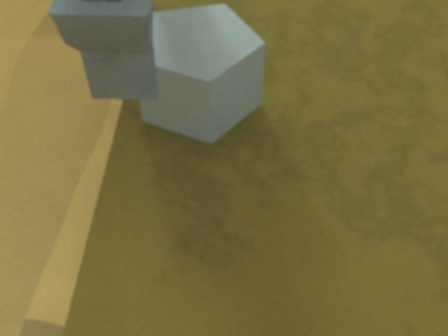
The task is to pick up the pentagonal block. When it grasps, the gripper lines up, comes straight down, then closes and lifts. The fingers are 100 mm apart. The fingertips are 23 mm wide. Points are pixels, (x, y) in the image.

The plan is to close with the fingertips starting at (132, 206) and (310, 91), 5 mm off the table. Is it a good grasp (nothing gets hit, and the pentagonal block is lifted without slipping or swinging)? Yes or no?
No
